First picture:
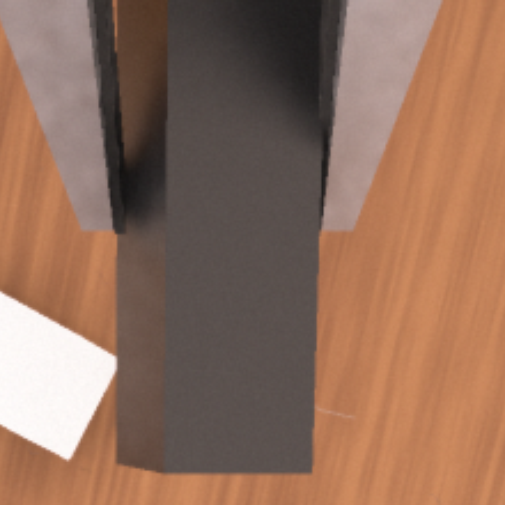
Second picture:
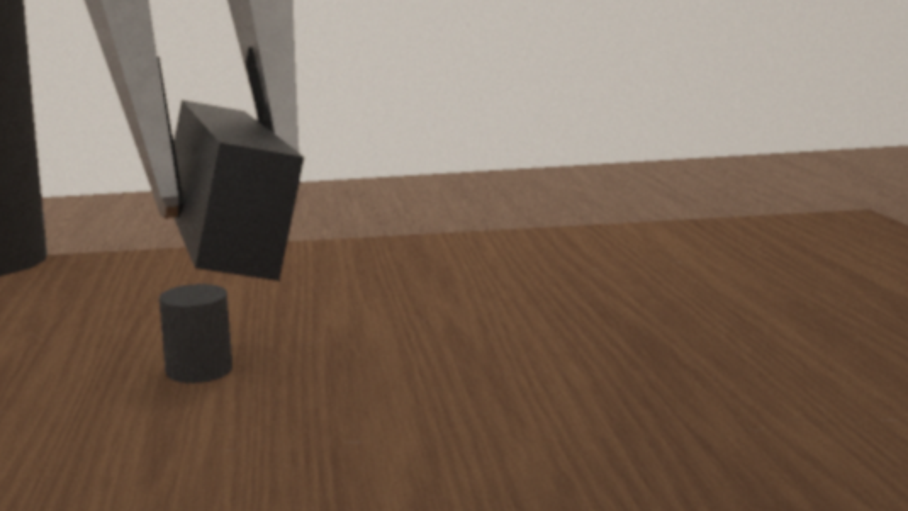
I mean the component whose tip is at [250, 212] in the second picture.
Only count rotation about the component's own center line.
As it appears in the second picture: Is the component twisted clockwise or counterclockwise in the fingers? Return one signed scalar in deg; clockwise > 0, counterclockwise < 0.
16
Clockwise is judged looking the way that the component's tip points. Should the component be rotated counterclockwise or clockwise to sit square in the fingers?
Clockwise
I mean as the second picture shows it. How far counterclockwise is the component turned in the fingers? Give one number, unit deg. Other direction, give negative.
-16
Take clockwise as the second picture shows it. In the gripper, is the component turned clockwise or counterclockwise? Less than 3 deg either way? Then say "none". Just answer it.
Clockwise
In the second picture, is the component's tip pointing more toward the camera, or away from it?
Toward
